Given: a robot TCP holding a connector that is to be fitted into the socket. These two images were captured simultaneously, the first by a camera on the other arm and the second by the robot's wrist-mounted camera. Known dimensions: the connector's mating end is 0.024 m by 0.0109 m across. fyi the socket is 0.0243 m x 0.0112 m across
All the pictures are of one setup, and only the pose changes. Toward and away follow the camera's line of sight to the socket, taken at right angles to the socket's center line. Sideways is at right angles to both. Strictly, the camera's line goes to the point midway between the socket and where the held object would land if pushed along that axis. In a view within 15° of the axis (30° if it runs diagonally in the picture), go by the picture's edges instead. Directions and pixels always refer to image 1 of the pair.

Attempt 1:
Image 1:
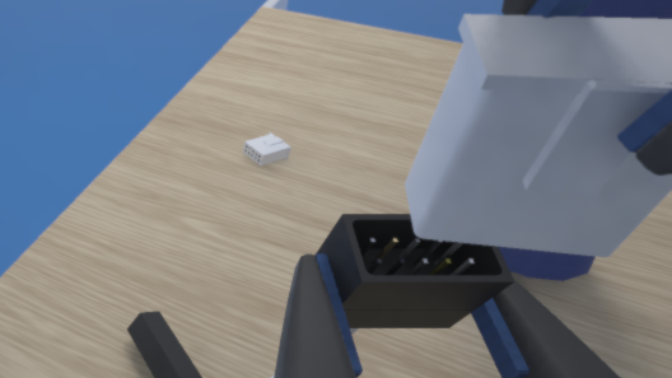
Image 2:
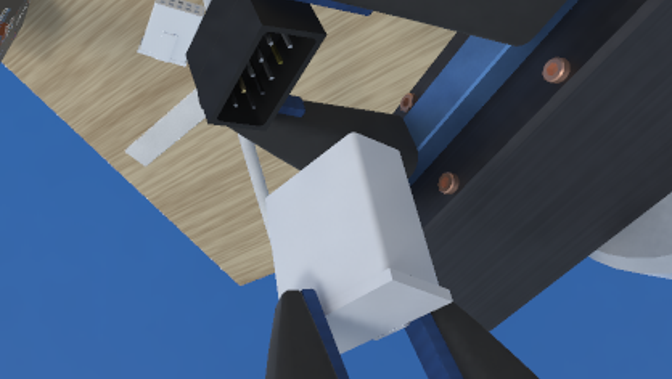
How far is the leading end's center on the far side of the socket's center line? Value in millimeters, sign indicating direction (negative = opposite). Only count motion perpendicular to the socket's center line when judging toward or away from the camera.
-5.9
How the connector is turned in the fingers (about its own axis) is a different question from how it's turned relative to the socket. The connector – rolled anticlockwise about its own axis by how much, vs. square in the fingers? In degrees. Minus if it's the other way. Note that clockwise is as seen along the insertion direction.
-22
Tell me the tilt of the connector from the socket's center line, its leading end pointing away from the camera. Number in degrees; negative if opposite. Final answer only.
0

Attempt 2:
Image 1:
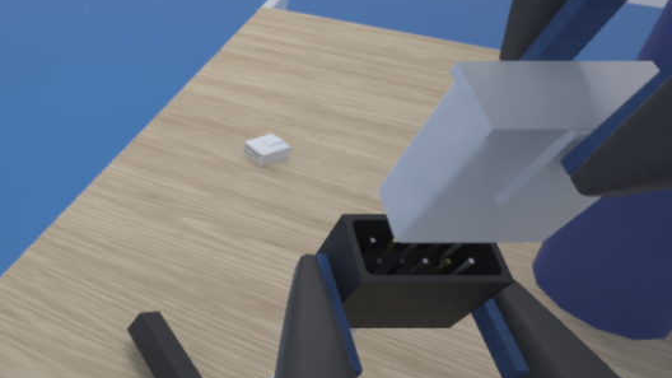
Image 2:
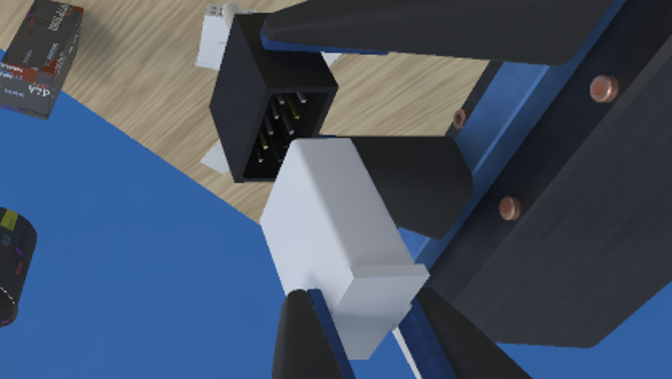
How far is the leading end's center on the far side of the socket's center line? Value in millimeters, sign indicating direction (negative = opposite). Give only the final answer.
0.0
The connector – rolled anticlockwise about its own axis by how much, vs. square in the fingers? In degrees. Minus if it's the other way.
0
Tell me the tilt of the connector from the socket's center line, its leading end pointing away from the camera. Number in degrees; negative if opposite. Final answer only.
0

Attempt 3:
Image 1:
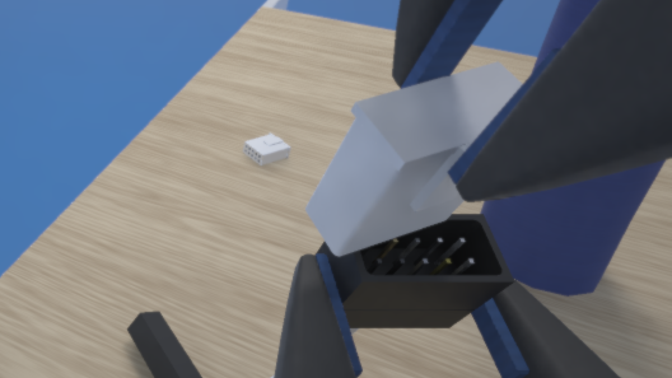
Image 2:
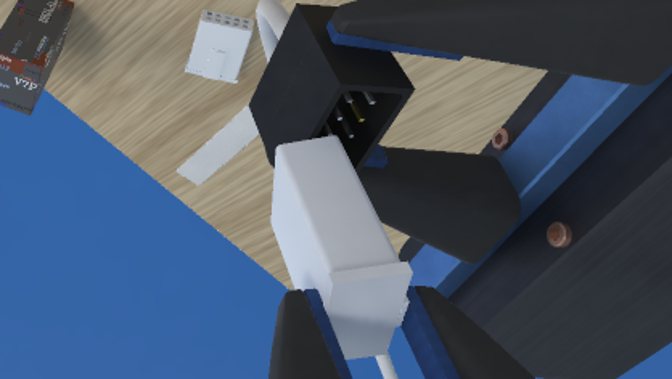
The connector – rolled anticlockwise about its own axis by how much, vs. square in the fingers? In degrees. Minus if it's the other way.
13
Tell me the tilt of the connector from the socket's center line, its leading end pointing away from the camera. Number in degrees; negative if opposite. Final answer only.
0

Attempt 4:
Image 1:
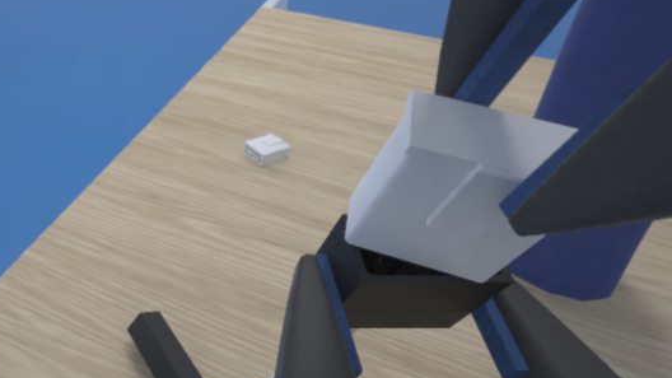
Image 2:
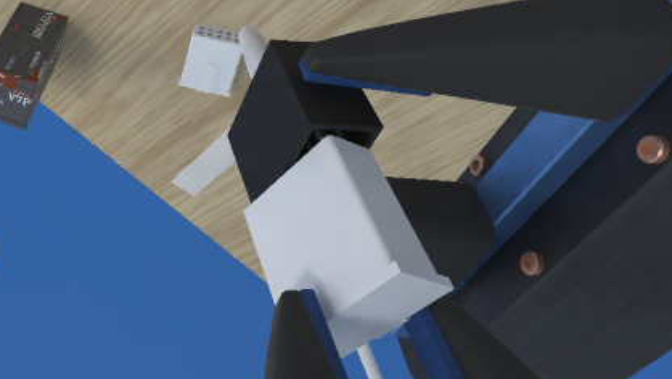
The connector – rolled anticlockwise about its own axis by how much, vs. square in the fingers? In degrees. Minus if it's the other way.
-26
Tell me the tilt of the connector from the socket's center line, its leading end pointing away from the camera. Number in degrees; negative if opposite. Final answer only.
0

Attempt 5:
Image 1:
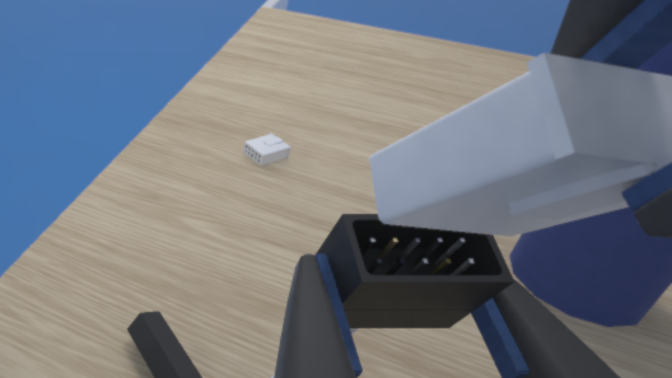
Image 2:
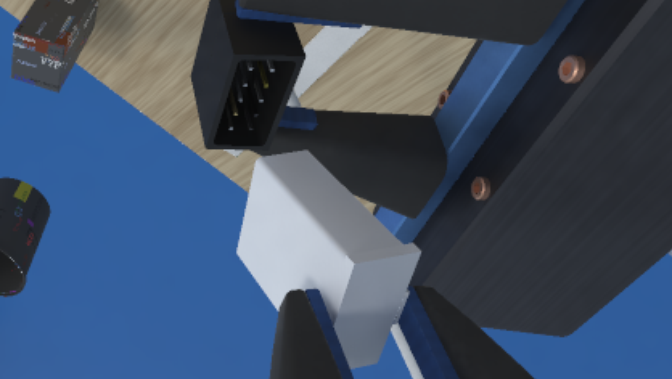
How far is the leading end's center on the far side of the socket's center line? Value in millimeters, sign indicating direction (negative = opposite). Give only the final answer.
-6.4
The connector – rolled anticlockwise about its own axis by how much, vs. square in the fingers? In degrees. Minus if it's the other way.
1
